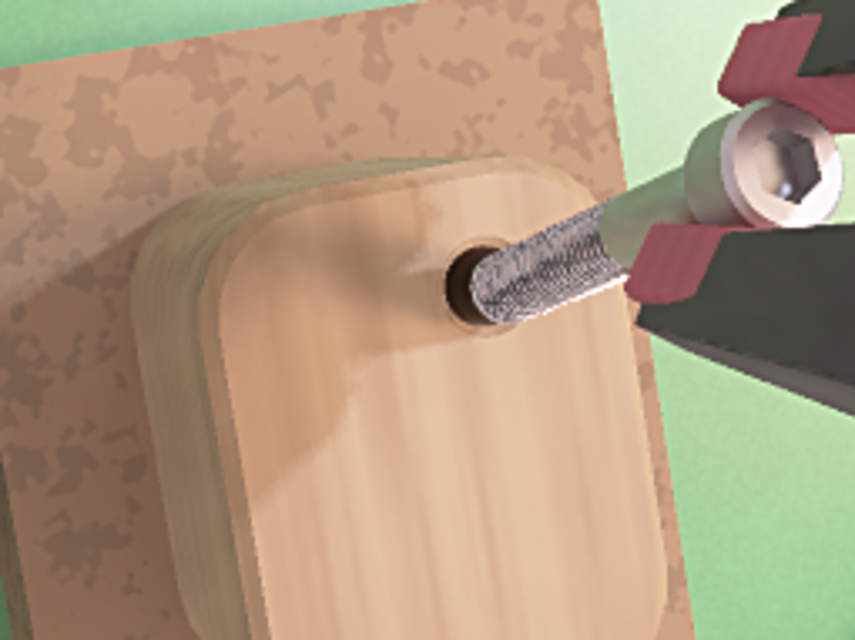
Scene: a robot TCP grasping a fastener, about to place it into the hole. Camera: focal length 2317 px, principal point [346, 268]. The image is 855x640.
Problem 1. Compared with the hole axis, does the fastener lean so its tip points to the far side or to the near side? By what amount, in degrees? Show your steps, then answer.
Tip at [502, 289]
30 mm back along its center line: [691, 207]
If it were straight, that would be at [652, 312]
The difference has a component of 28.7 px to the far side
At about 13.46 px/mm, that's 28.7 / 13.46 = 2.1 mm
Its rear end leans asin(2.1 / 30) = 4° that way, so its tip points to the near side
Answer: 4° to the near side

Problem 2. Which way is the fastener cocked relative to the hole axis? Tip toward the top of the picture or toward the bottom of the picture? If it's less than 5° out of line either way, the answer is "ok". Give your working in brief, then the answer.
Tip at [502, 289]
30 mm back along its center line: [691, 207]
If it were straight, that would be at [652, 312]
The difference has a component of 110.8 px toward the top of the picture
At about 14.59 px/mm, that's 110.8 / 14.59 = 7.6 mm
Its rear end leans asin(7.6 / 30) = 15° that way, so its tip points toward the bottom of the picture
Answer: down

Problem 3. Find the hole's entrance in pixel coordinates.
[486, 286]

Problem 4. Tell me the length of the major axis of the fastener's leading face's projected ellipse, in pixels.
71

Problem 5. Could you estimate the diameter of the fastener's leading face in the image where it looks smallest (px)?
63

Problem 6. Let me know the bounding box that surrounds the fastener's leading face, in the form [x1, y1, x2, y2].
[470, 254, 534, 324]

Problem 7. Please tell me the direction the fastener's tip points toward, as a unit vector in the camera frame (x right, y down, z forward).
[-0.37, 0.20, 0.91]

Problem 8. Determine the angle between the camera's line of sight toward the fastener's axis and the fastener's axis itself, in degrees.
28

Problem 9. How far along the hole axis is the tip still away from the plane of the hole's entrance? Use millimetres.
3.9 mm

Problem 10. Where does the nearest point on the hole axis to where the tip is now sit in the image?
[502, 289]

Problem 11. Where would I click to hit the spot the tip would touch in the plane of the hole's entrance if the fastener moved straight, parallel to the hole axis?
[486, 286]
